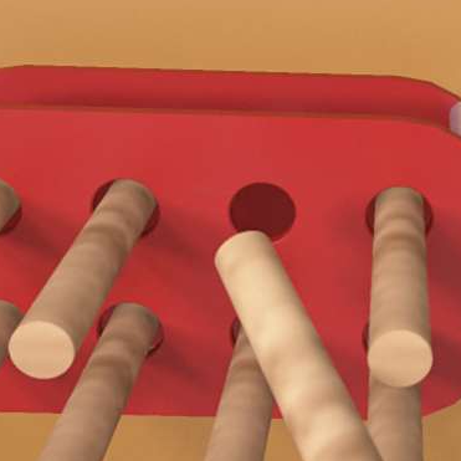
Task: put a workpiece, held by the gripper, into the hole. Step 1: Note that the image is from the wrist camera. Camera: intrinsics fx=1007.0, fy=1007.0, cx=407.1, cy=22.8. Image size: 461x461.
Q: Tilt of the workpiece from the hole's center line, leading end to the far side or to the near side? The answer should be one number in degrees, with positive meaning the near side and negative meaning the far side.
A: 12
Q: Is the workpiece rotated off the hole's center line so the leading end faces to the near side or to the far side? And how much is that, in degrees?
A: 12° to the near side
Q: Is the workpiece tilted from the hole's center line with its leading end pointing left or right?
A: left
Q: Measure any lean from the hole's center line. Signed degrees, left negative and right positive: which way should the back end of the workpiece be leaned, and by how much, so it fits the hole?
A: -31°
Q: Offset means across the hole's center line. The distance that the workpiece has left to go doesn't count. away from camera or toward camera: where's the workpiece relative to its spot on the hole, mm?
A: toward camera, 4 mm
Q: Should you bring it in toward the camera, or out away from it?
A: Out away from it
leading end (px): (243, 253)
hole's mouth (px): (262, 214)
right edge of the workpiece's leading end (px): (269, 249)
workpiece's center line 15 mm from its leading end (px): (291, 353)
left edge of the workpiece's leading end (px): (215, 256)
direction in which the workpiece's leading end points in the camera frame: [-0.45, -0.53, 0.72]
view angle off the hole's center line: 27°
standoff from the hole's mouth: 19 mm
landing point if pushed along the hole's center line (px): (264, 183)
